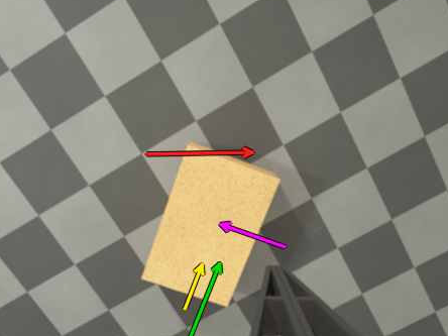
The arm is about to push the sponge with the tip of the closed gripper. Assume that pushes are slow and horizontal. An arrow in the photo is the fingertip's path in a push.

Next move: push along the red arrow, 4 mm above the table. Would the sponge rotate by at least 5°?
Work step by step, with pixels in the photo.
The push goes from (147, 154) to (252, 152).
In the photo, it goes mostly right.
The center of mass is at (209, 224).
The push's line passes above the center of mass.
Pushing right, above the center of mass, turns it clockwise.
Answer: Yes
